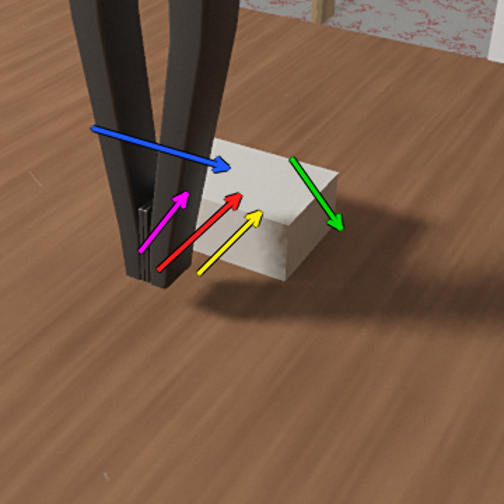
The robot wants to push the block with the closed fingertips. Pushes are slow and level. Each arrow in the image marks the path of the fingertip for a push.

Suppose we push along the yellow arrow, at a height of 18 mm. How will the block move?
It slides, and turns counterclockwise by about 15° (seen from above).
